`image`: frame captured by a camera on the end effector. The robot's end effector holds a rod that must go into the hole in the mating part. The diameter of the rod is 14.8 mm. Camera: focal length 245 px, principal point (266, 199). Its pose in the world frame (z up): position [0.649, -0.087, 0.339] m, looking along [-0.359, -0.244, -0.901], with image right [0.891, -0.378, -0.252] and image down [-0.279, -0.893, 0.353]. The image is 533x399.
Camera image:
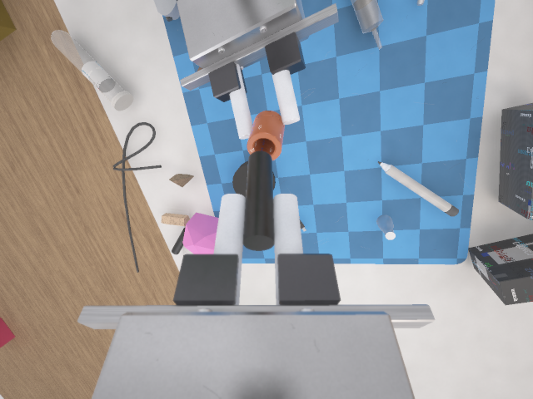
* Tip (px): (260, 160)
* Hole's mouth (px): (264, 148)
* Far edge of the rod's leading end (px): (258, 168)
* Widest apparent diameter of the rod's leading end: 24 px
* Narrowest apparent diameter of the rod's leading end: 18 px
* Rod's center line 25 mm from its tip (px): (259, 190)
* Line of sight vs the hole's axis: 36°
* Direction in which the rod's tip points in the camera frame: [0.00, -0.77, 0.64]
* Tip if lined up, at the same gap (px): (259, 167)
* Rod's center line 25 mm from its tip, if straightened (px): (253, 188)
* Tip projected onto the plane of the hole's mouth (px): (264, 141)
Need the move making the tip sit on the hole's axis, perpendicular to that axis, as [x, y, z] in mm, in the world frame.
[-3.0, -4.5, -2.4]
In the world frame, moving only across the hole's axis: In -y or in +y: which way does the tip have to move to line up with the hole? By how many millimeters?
-y, 4.5 mm
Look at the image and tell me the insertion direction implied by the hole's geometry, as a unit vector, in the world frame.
[0.07, 0.44, -0.90]
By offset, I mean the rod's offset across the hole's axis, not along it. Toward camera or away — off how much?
5.9 mm toward the camera.
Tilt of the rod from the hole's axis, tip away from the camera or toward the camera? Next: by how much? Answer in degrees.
Toward, 2°
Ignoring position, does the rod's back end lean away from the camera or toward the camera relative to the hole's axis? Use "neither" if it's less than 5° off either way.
neither
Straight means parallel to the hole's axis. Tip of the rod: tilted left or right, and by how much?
Left by 8°
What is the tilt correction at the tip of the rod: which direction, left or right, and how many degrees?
Right, 8°
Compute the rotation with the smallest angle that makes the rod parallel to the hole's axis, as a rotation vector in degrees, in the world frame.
[-6, -4, -2]
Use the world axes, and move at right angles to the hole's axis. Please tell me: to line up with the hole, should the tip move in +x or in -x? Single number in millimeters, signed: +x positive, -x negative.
-3.0
